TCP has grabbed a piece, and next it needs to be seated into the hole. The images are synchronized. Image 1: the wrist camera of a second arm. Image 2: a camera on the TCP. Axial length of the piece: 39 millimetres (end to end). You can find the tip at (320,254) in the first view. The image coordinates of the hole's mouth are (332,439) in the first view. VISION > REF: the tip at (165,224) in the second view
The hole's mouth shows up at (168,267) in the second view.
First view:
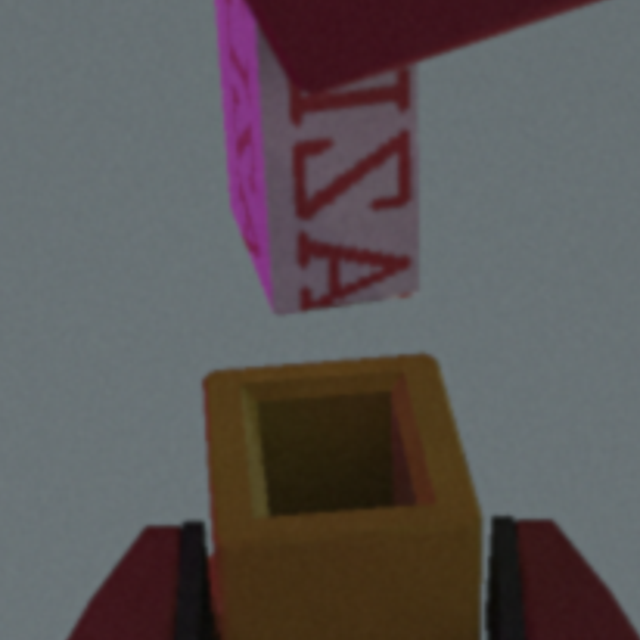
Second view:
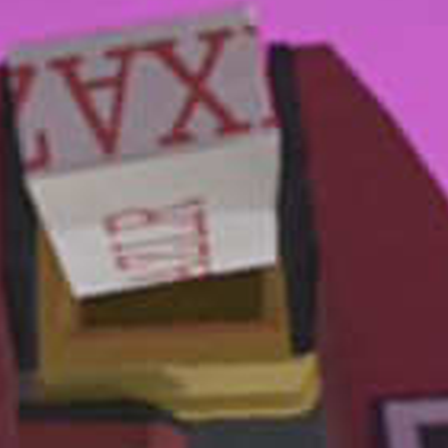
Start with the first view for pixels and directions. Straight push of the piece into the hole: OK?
No. Twist the piece 7° clockwise, as seen from its rear end. Then slide it straight in.

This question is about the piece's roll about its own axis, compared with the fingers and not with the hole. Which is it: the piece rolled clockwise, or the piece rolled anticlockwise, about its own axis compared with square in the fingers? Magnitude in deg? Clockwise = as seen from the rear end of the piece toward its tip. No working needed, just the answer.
6° anticlockwise

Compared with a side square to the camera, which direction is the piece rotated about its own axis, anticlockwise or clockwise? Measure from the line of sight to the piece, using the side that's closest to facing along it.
anticlockwise
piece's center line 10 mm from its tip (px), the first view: (314,123)
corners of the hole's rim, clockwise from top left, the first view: (255,389), (390,378), (418,496), (268,508)
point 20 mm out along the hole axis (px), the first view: (322,198)
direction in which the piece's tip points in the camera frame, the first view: [0.08, 0.80, 0.60]
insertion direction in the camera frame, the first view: [0.07, 0.81, 0.58]
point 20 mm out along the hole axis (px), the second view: (164,216)
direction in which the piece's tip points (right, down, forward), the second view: [0.11, 0.30, 0.95]
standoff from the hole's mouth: 15.7 mm
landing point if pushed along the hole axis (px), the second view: (168,264)
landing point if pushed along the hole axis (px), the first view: (328,440)
